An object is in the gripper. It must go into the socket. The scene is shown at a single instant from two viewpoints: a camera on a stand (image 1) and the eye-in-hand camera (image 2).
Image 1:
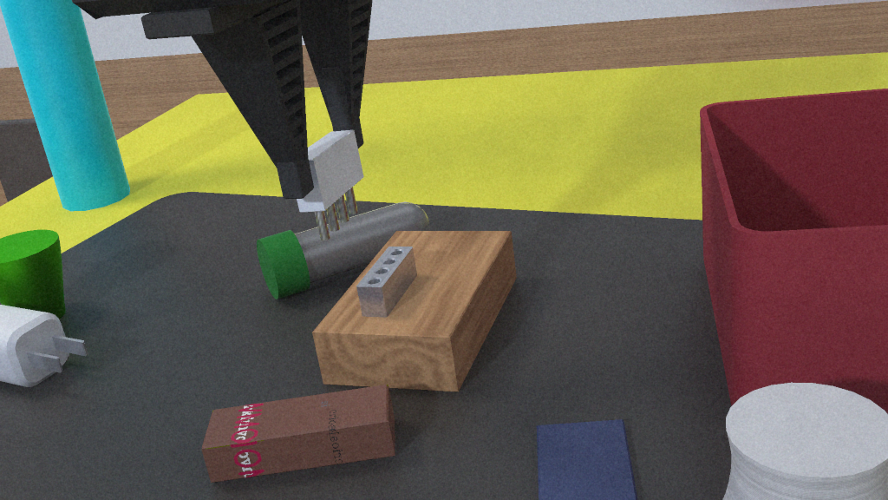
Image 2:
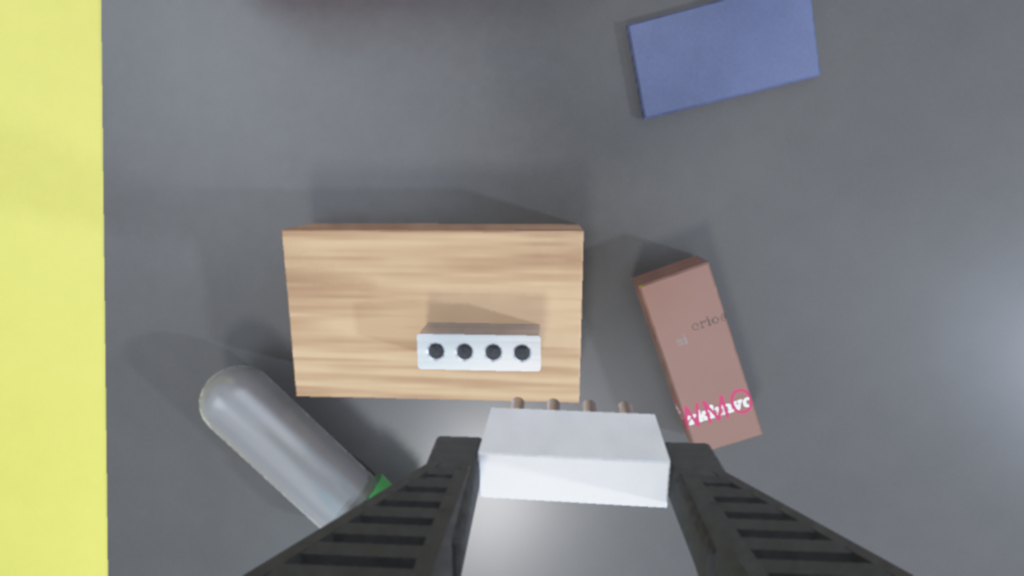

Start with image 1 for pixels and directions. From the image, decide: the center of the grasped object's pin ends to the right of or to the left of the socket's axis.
left

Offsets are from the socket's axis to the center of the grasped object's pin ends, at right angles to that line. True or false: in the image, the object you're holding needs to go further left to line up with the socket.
False

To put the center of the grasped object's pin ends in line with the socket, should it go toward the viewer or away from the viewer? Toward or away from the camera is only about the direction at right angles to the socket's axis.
away

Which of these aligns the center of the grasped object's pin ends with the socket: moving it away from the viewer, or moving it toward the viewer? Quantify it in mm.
away, 20 mm

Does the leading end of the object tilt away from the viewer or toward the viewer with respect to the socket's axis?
toward

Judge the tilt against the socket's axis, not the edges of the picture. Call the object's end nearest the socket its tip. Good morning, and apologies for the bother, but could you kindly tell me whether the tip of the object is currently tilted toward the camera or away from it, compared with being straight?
Toward
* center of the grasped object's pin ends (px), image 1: (340, 225)
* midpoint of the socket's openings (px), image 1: (385, 265)
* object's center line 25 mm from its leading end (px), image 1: (324, 154)
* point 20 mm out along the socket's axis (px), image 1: (376, 216)
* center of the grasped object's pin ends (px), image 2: (570, 405)
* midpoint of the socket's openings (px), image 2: (478, 352)
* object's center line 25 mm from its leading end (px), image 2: (571, 469)
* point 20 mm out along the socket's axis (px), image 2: (468, 379)
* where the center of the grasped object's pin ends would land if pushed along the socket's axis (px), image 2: (566, 364)
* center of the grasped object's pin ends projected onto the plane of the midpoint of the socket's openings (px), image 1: (353, 296)

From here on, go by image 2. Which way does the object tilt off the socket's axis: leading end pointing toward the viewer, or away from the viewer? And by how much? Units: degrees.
toward, 3°
